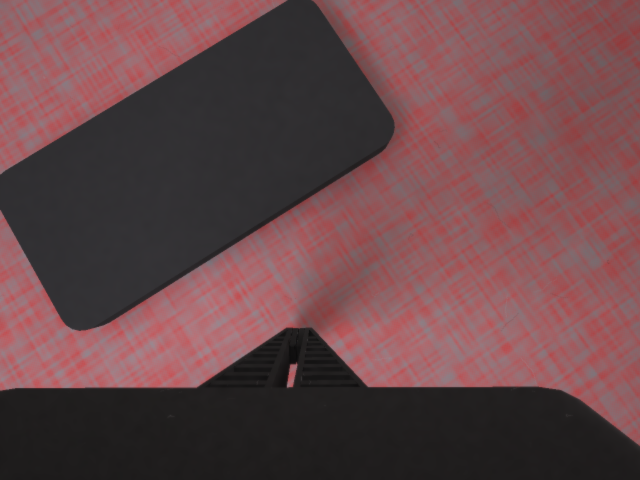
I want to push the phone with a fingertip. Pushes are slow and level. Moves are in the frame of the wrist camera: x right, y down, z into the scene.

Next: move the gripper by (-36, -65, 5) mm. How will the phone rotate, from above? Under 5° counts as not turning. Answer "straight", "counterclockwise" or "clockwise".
straight
